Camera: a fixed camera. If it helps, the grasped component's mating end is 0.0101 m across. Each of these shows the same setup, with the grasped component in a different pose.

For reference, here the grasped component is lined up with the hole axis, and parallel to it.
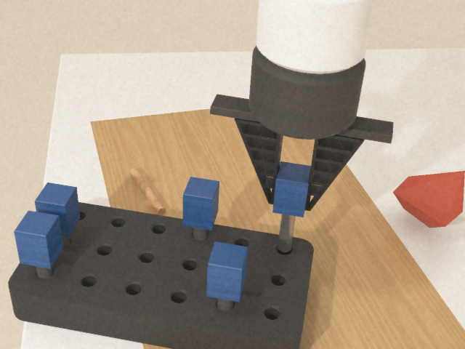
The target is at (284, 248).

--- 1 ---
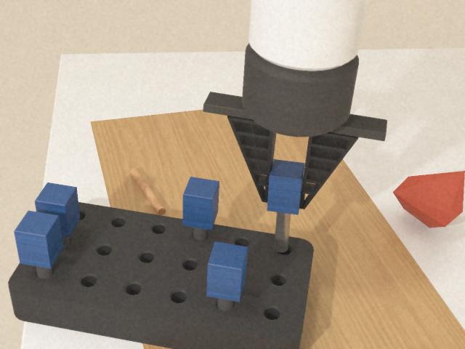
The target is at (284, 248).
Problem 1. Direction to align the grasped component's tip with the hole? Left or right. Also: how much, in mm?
2.4 mm right
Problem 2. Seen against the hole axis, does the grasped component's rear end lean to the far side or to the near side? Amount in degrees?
2.7° to the far side

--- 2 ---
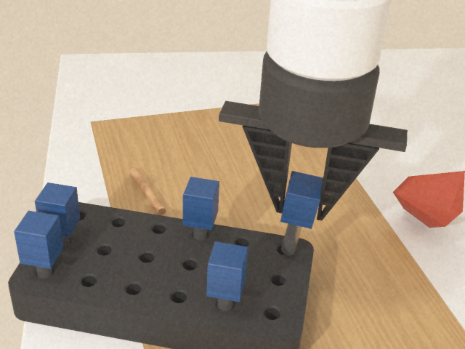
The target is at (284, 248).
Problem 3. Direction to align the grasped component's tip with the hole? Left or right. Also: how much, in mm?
2.8 mm left
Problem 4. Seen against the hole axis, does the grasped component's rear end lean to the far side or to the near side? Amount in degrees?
8.5° to the near side

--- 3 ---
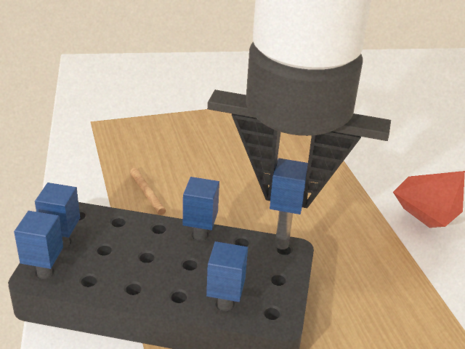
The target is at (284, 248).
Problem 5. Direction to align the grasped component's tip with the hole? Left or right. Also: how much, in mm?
2.1 mm right
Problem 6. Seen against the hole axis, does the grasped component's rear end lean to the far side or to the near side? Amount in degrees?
0.0°

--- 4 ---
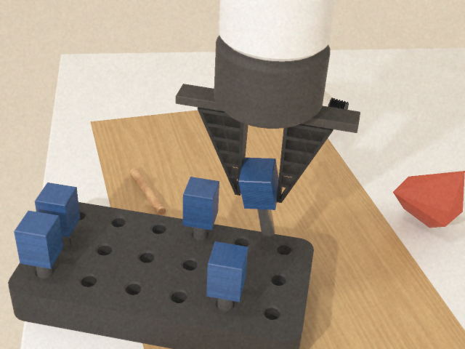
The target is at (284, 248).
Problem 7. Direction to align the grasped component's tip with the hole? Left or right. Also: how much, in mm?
12.9 mm right
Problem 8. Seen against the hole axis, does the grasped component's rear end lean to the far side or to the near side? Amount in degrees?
13.2° to the near side
